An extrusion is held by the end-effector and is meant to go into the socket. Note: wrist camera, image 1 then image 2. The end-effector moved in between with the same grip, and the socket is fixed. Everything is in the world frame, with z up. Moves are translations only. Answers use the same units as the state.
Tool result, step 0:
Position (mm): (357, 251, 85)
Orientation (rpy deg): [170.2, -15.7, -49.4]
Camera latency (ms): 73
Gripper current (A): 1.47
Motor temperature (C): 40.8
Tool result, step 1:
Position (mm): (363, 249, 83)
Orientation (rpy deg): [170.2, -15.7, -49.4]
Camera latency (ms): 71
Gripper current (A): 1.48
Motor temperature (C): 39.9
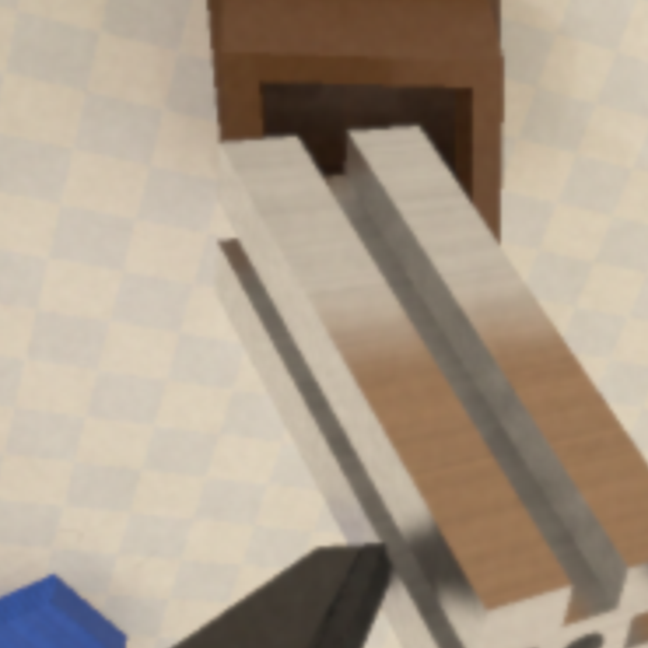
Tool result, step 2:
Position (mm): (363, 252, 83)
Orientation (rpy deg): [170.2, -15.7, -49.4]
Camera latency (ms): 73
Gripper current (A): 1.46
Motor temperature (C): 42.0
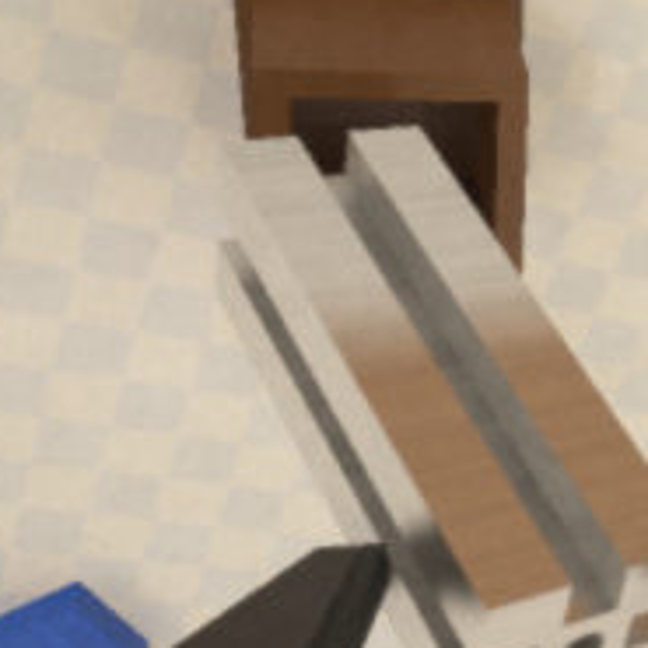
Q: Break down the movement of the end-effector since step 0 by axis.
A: (6, 1, -2)

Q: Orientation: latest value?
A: [170.2, -15.7, -49.4]

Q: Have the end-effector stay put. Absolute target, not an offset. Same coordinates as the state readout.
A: (363, 252, 83)
